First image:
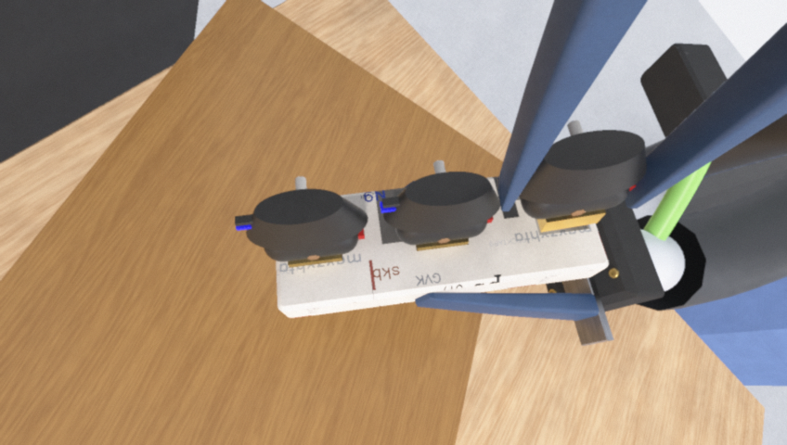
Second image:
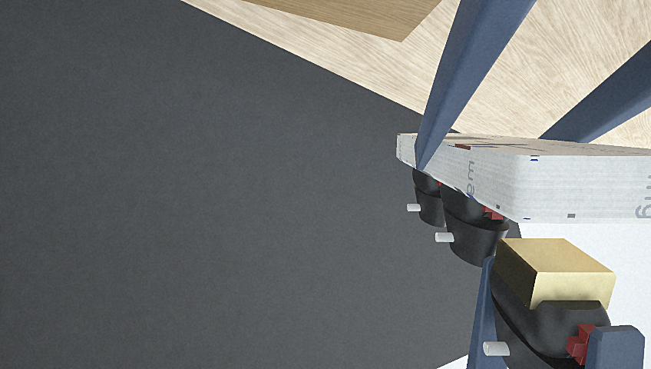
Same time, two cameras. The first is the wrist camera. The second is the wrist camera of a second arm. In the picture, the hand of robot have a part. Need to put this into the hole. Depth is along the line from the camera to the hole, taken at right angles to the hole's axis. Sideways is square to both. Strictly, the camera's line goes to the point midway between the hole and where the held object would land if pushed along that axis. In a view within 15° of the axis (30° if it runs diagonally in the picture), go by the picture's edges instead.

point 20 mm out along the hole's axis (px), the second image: (548, 278)
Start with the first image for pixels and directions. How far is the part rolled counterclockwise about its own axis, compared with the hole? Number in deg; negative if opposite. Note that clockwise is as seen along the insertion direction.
0
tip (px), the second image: (552, 253)
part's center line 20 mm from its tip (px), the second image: (539, 311)
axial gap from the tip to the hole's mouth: 15 mm
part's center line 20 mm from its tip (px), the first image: (574, 181)
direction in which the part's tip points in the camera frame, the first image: [0.11, 0.36, 0.92]
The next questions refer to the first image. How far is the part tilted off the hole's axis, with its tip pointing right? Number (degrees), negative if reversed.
4
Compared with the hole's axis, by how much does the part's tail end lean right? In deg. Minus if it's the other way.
-4
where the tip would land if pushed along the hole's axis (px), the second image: (558, 204)
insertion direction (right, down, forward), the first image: [-0.01, 0.38, 0.92]
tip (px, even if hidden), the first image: (560, 203)
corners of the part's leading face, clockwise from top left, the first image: (527, 185), (578, 176), (594, 223), (541, 231)
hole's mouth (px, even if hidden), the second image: (557, 209)
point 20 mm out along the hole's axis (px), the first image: (576, 187)
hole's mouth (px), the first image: (557, 208)
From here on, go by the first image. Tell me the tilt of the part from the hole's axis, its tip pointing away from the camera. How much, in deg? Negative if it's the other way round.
5
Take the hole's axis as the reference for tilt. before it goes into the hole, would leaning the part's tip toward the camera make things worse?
no
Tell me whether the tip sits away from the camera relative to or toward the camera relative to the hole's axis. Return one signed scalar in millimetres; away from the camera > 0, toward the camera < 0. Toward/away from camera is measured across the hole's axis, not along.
-7
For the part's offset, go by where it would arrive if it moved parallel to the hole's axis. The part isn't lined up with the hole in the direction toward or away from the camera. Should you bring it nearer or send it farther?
Farther
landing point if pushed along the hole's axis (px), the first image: (547, 218)
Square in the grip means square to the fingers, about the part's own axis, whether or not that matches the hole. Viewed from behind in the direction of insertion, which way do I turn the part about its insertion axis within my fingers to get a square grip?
Clockwise
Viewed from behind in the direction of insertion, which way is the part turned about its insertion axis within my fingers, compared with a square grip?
Anticlockwise
